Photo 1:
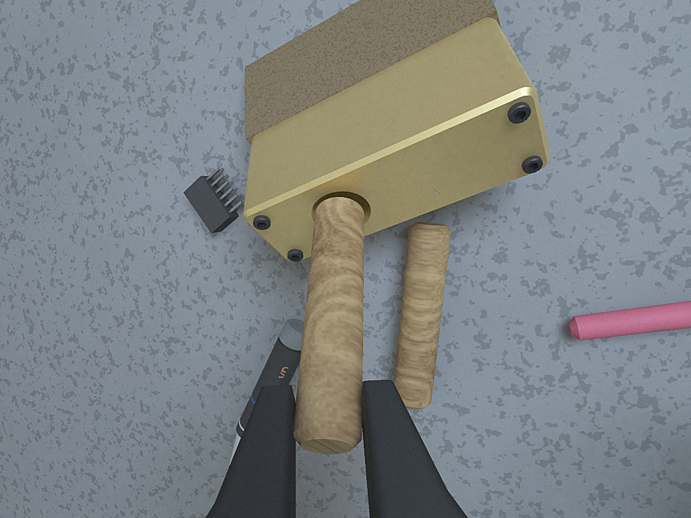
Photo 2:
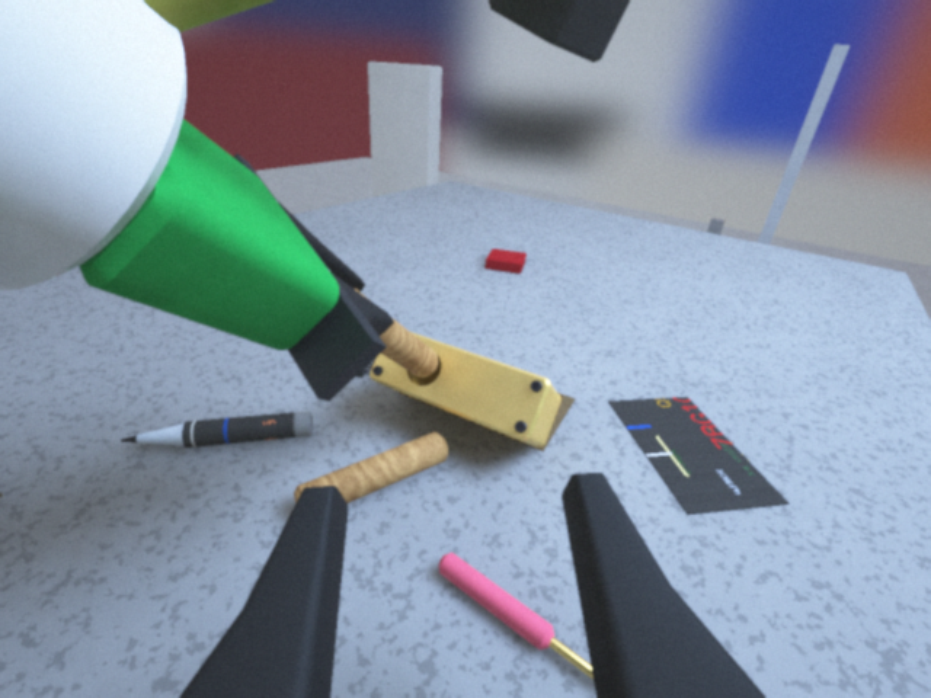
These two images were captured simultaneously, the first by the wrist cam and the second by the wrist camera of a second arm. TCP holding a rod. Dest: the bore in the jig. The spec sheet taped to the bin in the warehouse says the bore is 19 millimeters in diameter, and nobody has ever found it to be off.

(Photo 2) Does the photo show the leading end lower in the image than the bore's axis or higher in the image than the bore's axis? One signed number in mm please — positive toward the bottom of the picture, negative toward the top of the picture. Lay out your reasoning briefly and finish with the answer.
Leading end at (426, 364), bore at (423, 367)
Gap along the axis ≈ 0.6 mm
Pushed straight in, it lands at (426, 364)
Its miss has a component of 3.0 px toward the top of the picture
Scale that way ≈ 1.92 px/mm
Offset = 3.0 / 1.92 = 1.6 mm
Answer: -1.6
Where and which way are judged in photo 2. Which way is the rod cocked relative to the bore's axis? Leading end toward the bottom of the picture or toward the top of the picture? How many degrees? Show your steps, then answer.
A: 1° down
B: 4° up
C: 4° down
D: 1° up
Leading end at (426, 364)
30 mm back along its center line: (396, 343)
If it were straight, that would be at (399, 347)
The difference has a component of 4.5 px toward the top of the picture
At about 2.14 px/mm, that's 4.5 / 2.14 = 2.1 mm
Its rear end leans asin(2.1 / 30) = 4° that way, so its leading end points toward the bottom of the picture
Answer: C
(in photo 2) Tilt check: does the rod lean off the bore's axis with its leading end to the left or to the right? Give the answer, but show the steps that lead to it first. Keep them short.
Leading end at (426, 364)
30 mm back along its center line: (396, 343)
If it were straight, that would be at (399, 347)
The difference has a component of 3.2 px to the left
At about 2.05 px/mm, that's 3.2 / 2.05 = 1.6 mm
Its rear end leans asin(1.6 / 30) = 3° that way, so its leading end points to the right
Answer: Right
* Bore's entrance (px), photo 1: (341, 213)
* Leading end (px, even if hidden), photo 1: (340, 210)
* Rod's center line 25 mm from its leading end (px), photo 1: (336, 274)
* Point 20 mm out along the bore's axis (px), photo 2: (406, 357)
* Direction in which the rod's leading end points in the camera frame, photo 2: [0.36, 0.34, 0.87]
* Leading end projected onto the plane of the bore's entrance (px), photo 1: (339, 208)
